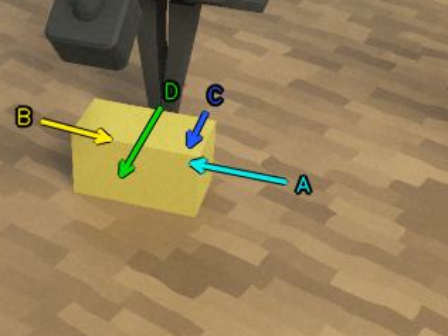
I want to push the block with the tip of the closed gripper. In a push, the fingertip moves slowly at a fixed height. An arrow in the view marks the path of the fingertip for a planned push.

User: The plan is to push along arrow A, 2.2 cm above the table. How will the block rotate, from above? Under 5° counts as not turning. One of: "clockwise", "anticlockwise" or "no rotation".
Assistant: no rotation
